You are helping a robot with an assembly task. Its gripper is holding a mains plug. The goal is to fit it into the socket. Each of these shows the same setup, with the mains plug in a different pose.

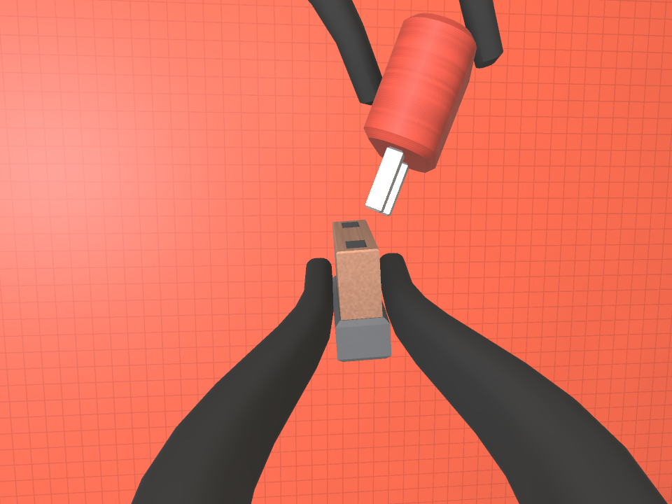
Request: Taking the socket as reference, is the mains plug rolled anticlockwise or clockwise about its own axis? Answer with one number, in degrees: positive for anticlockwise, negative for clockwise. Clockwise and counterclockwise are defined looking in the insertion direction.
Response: -15

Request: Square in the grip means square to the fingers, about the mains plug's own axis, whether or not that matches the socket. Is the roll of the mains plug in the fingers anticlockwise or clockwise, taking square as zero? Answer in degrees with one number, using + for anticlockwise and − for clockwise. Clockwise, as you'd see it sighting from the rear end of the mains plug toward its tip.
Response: 9

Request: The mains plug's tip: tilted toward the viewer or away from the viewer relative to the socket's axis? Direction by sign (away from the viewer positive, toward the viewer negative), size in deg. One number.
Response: -11
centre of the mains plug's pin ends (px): (378, 212)
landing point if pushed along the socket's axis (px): (379, 227)

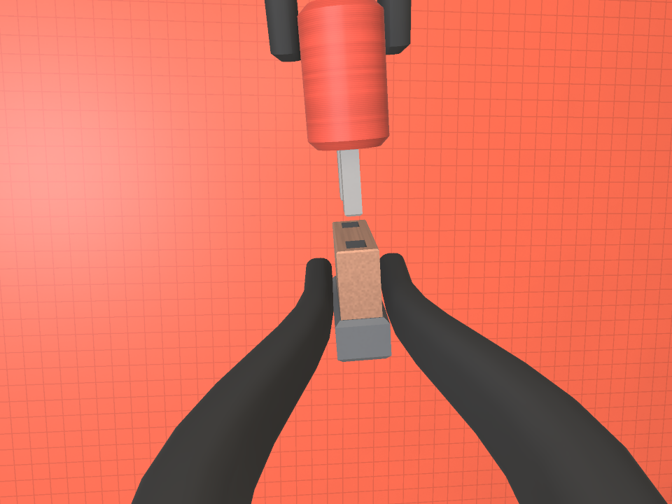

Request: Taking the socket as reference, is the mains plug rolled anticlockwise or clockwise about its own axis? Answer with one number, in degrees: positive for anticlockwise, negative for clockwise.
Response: 0

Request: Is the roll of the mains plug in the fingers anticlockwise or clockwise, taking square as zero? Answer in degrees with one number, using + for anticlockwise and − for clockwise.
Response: 0

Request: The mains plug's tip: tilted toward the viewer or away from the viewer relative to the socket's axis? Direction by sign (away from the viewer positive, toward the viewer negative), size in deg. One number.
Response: 0
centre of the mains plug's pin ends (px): (350, 206)
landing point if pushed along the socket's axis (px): (351, 233)

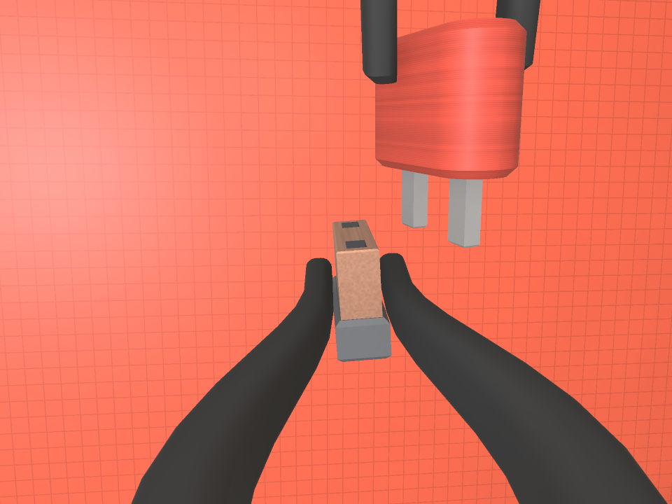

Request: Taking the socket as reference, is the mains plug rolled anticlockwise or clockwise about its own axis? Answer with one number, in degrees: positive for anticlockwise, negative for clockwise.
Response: 19

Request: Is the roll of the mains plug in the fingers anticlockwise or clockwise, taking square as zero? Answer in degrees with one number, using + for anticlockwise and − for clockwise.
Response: 19

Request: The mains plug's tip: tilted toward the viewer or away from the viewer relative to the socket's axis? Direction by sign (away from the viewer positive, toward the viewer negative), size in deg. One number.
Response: 0
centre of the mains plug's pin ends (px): (436, 234)
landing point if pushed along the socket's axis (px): (436, 236)

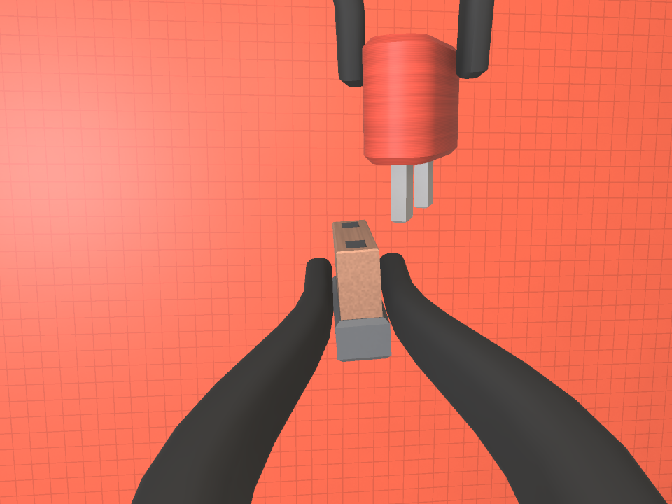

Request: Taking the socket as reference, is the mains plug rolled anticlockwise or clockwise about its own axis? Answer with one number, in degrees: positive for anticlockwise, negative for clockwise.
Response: -26

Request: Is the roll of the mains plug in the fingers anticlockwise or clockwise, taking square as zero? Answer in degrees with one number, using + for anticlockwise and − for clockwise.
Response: -25

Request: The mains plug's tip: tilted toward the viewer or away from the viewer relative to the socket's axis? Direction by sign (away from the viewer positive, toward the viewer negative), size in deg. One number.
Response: 0
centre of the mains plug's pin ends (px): (413, 213)
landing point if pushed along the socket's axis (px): (413, 217)

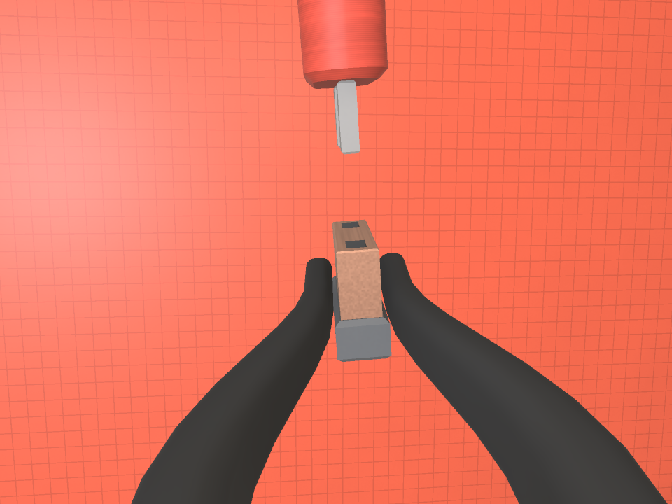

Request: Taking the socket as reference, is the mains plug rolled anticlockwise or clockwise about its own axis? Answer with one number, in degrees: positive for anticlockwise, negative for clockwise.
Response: 0

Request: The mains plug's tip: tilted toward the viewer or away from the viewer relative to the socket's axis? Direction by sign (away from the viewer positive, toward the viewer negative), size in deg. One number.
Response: 0
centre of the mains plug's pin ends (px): (347, 149)
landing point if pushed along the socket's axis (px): (352, 233)

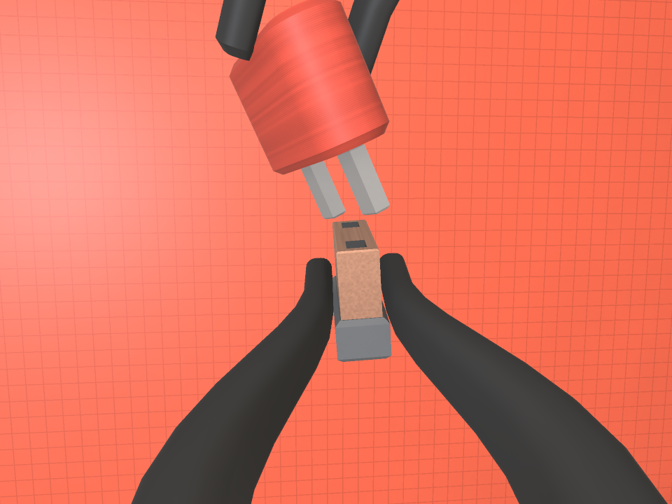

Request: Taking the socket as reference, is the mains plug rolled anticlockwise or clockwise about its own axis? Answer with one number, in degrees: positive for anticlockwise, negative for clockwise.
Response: 27

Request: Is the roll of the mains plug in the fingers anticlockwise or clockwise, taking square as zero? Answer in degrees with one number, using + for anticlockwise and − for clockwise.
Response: -6

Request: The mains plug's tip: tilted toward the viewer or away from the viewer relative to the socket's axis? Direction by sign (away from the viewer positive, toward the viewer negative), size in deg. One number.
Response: -2
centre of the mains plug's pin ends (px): (354, 214)
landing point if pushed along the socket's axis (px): (355, 237)

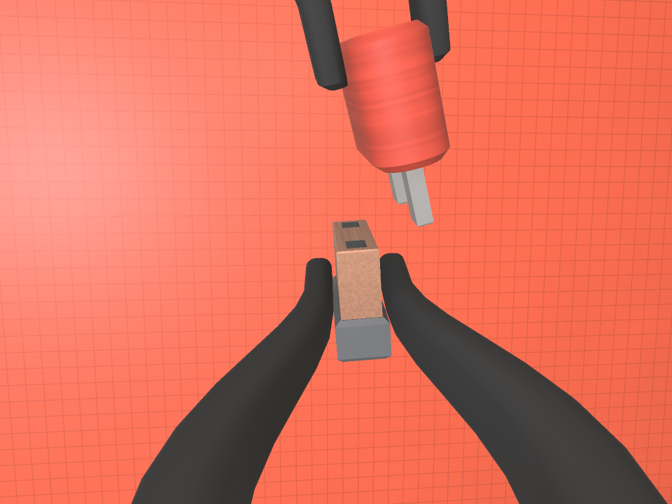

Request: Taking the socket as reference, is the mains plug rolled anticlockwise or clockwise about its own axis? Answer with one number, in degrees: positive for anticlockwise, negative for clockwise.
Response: 3

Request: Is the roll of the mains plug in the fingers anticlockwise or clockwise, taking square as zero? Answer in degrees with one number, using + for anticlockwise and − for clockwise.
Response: 0

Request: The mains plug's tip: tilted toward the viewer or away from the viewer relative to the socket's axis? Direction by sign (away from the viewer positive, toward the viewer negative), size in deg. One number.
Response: 6
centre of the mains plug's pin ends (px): (412, 210)
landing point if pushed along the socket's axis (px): (412, 224)

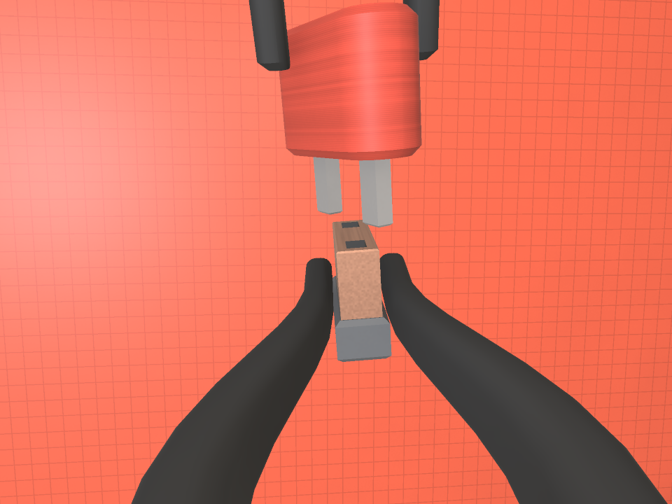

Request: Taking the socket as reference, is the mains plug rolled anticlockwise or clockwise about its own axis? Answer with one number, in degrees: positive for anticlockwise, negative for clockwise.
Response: 28

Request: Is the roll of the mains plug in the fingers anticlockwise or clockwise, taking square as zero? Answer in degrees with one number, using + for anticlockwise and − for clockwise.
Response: 29

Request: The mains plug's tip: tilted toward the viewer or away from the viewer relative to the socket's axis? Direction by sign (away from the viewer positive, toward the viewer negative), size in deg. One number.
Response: 0
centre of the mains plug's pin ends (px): (352, 218)
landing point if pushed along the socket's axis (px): (353, 237)
